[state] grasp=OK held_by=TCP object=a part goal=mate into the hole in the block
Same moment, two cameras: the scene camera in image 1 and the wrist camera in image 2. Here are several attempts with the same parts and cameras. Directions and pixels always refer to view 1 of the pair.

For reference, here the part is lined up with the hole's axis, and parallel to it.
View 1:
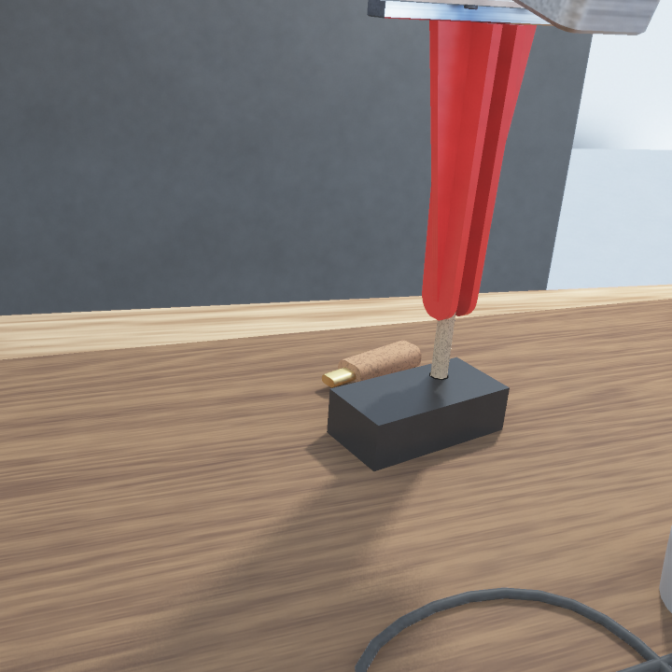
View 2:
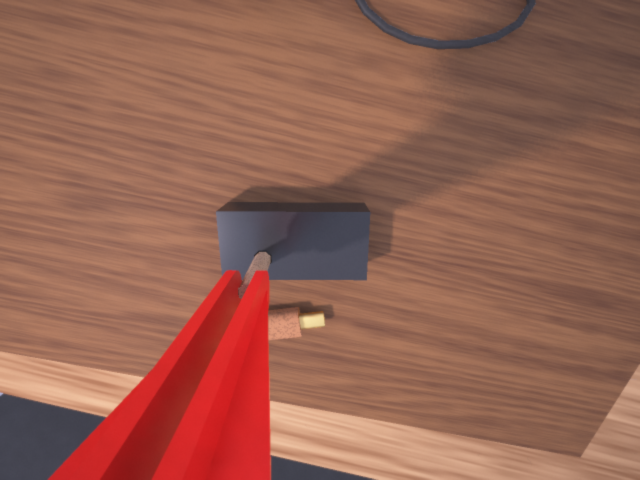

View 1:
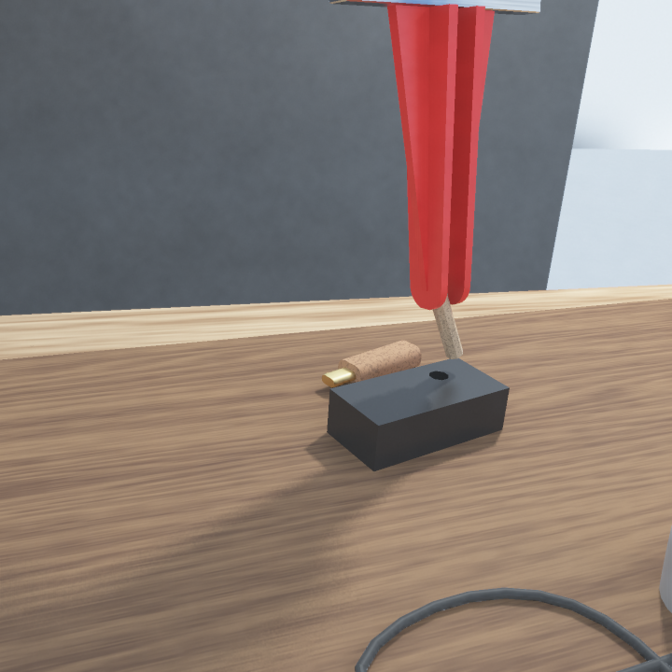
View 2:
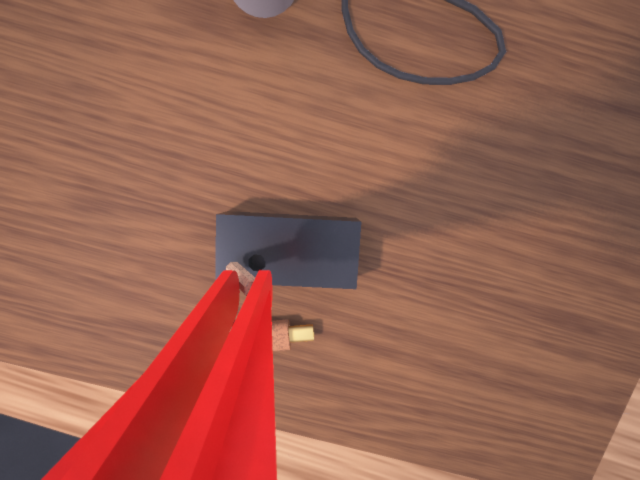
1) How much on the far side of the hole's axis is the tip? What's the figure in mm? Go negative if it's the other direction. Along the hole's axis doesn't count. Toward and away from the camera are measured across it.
8.1
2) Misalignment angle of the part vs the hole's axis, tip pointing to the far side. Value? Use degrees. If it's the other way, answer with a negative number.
20
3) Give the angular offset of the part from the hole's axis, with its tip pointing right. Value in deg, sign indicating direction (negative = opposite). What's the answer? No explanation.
18
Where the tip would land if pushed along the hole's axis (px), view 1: [452, 369]
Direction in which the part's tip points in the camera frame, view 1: [0.30, 0.73, 0.61]

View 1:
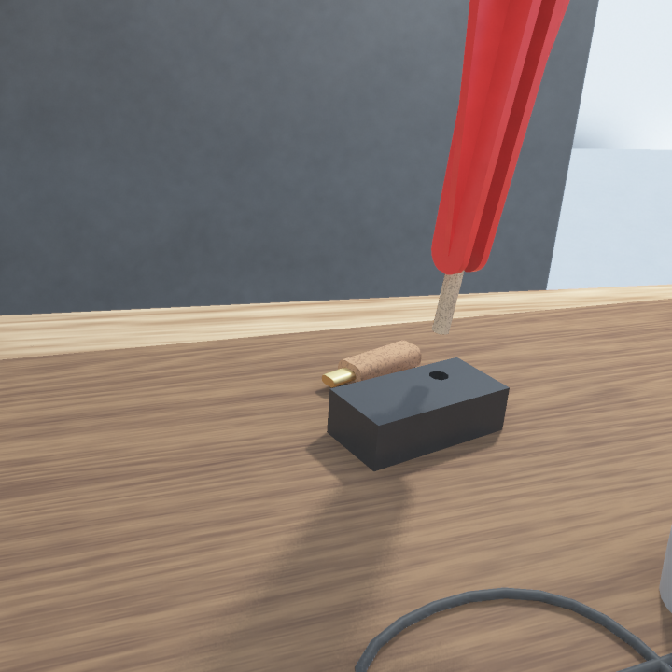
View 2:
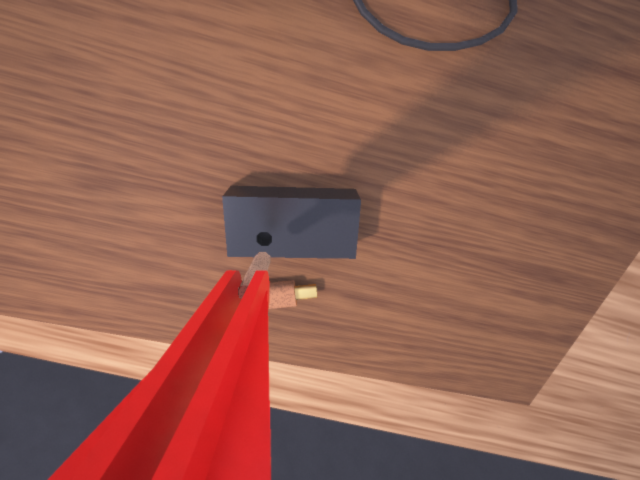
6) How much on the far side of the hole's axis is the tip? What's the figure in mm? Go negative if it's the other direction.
-0.6
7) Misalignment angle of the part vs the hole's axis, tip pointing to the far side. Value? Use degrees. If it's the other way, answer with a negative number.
3
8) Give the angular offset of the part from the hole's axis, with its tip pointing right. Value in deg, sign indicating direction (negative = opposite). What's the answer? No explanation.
-6
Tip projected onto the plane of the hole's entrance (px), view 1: [434, 375]
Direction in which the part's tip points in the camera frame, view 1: [-0.16, 0.88, 0.45]

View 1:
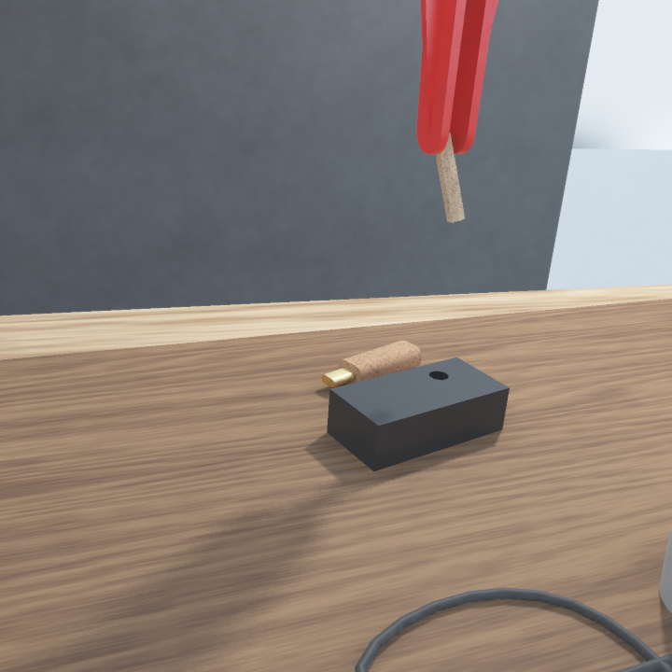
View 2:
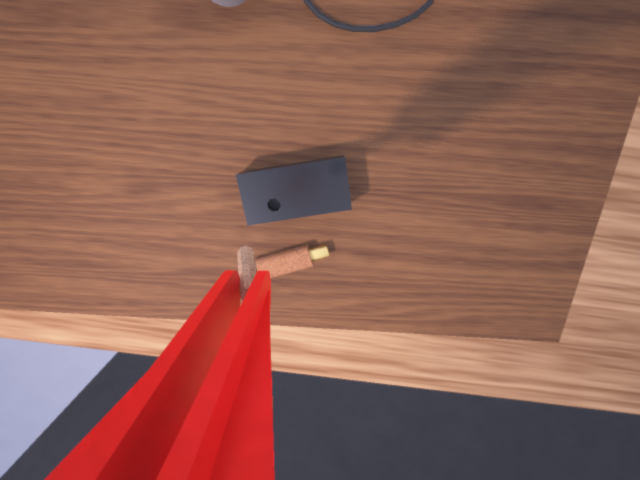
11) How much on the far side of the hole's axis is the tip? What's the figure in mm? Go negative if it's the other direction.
10.5
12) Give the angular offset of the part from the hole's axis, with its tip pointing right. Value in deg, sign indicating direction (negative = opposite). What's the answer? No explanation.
16
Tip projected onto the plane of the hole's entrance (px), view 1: [437, 365]
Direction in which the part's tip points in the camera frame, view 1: [0.22, 0.90, 0.38]

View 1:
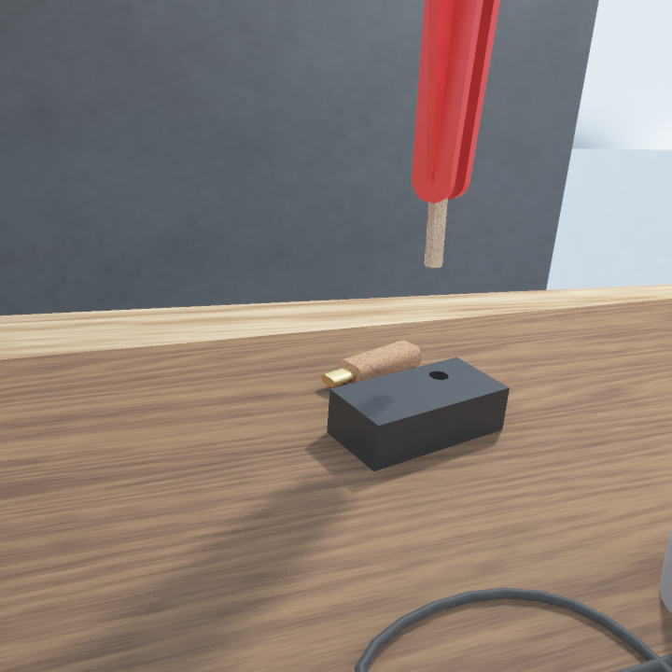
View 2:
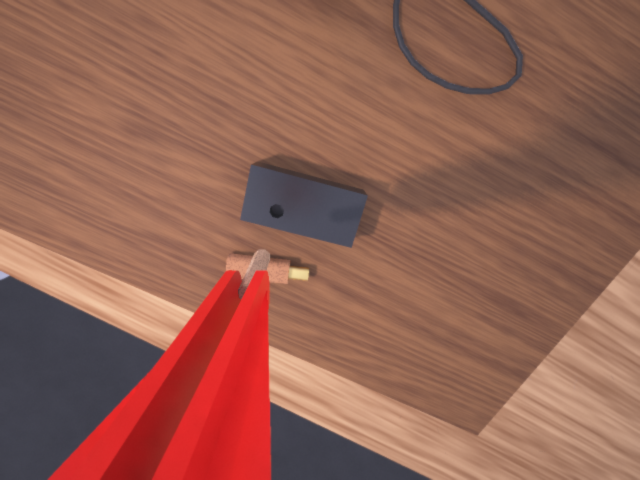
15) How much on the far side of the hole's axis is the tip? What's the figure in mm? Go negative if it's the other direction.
7.1
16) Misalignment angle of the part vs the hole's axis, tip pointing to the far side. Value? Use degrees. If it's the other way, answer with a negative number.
-1
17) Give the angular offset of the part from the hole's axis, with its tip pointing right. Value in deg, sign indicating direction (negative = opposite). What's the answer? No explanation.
3
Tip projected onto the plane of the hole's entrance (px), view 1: [421, 366]
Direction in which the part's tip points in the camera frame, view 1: [-0.03, 0.93, 0.38]
